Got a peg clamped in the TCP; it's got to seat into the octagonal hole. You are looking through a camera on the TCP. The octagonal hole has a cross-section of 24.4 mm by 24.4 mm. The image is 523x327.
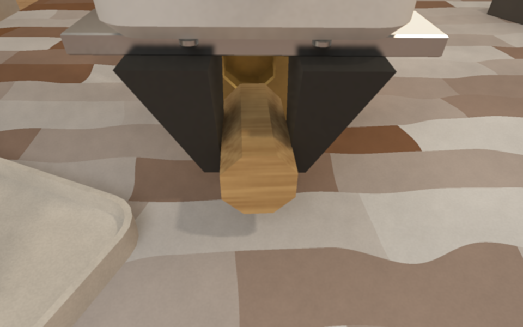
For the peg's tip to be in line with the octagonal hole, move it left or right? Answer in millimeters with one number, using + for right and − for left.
-2.3

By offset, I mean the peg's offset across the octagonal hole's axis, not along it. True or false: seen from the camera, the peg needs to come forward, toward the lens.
True

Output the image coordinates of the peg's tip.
[252, 109]

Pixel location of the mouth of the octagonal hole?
[248, 66]

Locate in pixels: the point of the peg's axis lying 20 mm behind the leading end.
[254, 135]

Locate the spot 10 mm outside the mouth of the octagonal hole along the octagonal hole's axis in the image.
[248, 75]

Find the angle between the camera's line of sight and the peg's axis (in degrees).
29

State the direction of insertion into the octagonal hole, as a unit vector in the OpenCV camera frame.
[-0.01, -0.63, 0.78]

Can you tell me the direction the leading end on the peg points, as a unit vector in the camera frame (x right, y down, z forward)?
[-0.05, -0.61, 0.79]

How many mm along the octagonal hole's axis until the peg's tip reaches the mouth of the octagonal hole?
32.6 mm

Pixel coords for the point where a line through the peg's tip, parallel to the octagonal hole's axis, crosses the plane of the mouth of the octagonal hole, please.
[253, 76]

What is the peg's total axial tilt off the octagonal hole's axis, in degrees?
3
